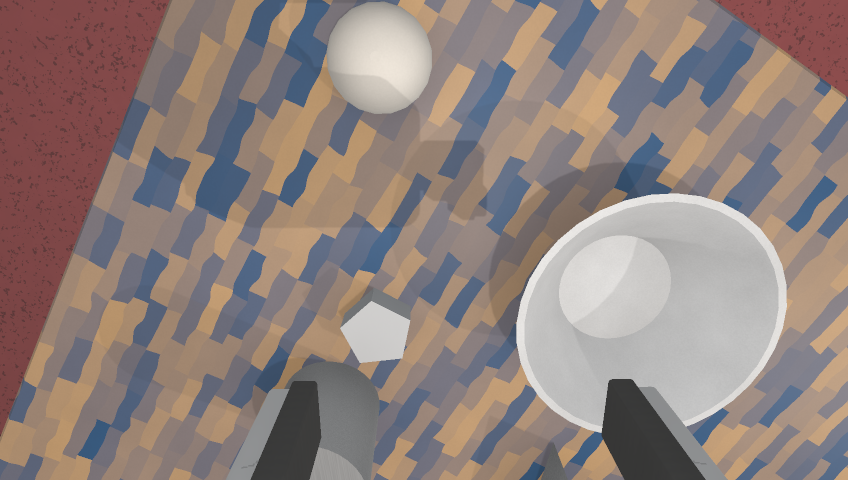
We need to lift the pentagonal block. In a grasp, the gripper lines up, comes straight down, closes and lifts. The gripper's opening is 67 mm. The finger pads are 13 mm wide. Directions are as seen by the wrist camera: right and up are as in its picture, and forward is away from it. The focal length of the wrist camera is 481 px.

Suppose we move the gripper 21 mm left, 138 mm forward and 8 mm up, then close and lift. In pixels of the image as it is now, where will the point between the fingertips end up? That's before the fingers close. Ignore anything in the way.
[401, 300]

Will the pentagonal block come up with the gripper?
No

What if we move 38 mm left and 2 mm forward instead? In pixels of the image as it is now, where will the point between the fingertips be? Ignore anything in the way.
[303, 405]

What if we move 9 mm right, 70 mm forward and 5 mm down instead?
[471, 356]

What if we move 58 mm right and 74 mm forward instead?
[594, 341]

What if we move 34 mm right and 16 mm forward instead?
[584, 387]

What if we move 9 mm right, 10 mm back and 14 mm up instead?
[505, 362]
